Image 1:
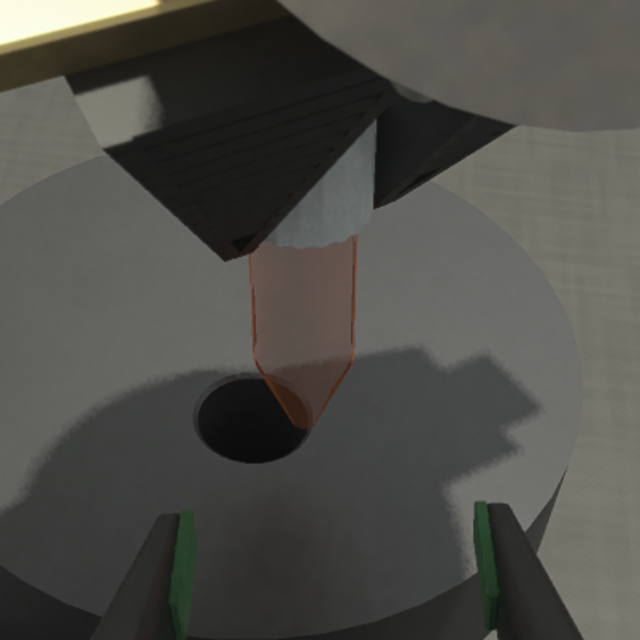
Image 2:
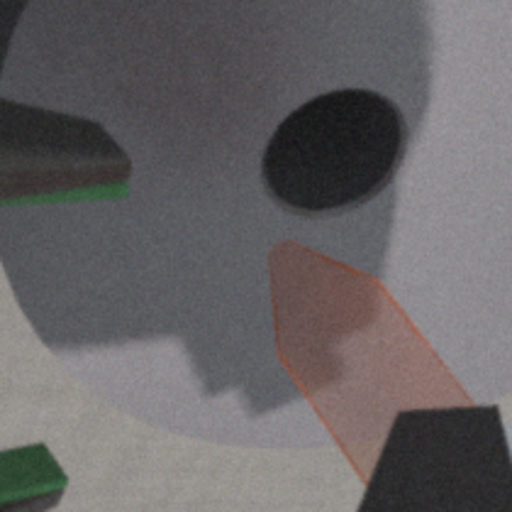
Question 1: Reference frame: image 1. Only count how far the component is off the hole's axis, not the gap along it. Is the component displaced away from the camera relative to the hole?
No
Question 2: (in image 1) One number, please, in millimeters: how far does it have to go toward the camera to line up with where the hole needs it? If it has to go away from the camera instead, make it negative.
-8.3 mm
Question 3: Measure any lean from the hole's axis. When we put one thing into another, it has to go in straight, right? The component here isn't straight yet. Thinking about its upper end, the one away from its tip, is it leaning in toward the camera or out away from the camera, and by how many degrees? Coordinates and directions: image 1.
Out away from the camera, 7 degrees.
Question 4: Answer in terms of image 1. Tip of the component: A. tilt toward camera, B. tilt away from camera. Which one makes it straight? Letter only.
B
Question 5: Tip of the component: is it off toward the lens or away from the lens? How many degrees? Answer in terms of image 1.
Toward the lens, 7°
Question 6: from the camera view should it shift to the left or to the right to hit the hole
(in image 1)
to the left
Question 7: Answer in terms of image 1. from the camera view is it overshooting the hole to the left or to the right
to the right
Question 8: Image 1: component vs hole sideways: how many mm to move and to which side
8.3 mm, left
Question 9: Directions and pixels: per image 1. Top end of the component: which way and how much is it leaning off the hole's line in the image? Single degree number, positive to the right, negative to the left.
-3°
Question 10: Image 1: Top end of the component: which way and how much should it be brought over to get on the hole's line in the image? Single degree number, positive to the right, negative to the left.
3°
